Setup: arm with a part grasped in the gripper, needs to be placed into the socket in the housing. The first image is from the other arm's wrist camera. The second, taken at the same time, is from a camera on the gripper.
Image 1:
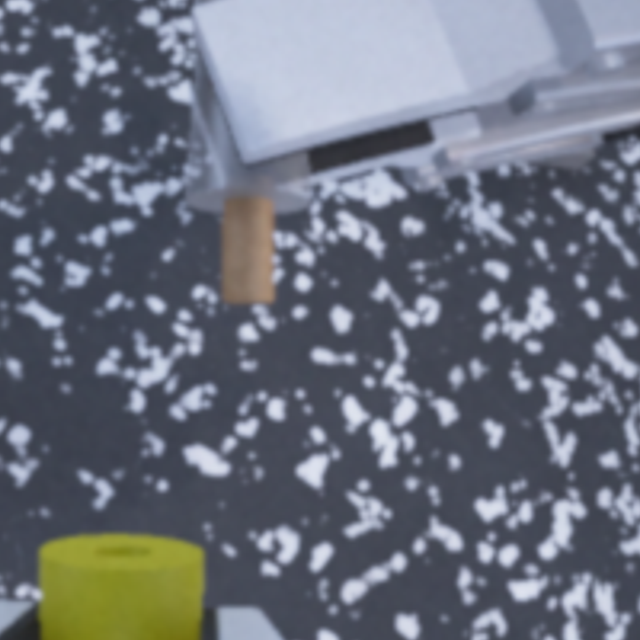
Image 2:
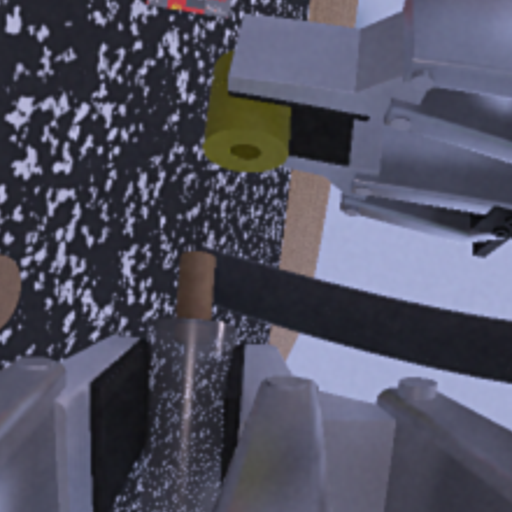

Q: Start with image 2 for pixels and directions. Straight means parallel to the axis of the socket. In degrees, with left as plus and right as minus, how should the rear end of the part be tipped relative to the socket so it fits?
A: +2°
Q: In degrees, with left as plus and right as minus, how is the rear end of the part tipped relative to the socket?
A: -2°
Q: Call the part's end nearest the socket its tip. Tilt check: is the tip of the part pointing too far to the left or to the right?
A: left
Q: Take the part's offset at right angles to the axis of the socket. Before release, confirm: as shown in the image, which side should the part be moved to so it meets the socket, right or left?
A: Right
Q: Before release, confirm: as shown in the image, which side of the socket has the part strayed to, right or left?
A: Left
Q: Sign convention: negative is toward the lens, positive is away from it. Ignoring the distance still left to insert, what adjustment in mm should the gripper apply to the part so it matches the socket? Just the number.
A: 14.4
